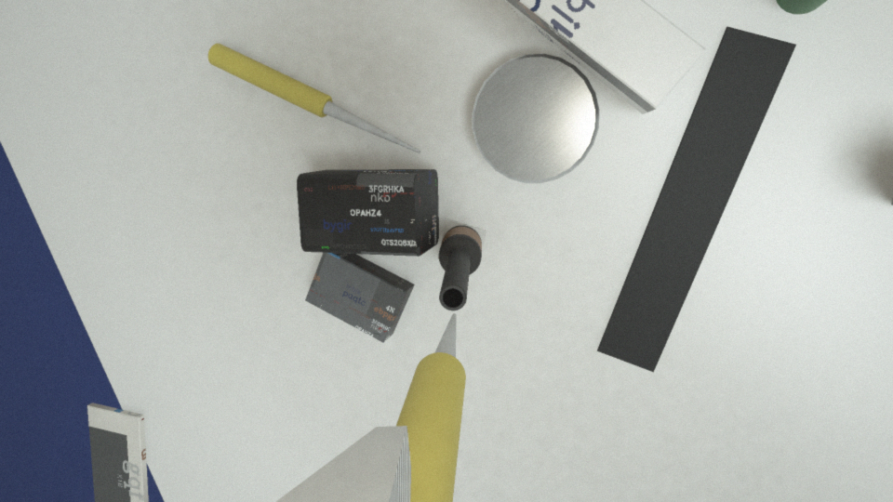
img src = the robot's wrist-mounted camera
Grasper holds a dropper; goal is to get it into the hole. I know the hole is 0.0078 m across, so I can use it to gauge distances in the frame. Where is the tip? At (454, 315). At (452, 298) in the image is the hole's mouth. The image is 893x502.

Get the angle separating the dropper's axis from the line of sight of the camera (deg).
15
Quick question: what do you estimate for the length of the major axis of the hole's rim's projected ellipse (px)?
21
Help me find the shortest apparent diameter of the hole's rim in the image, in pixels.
19
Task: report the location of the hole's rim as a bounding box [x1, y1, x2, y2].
[442, 288, 463, 307]
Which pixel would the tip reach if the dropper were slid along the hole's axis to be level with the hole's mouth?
(458, 286)
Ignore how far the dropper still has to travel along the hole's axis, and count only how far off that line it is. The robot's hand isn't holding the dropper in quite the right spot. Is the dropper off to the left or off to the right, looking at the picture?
It's off to the right.
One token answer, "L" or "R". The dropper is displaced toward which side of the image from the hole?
R
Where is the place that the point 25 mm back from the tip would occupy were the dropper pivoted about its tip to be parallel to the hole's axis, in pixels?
(449, 347)
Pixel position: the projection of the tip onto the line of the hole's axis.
(447, 328)
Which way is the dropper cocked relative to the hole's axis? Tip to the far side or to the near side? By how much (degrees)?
6° to the far side
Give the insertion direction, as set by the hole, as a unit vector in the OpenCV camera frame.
[0.07, -0.26, 0.96]
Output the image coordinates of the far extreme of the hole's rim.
(451, 307)
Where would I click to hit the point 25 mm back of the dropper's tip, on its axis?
(449, 338)
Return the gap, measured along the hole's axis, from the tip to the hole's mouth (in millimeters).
29.8
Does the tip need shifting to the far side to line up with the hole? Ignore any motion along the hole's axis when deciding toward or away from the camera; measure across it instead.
Yes
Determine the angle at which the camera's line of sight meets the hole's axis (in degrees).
20
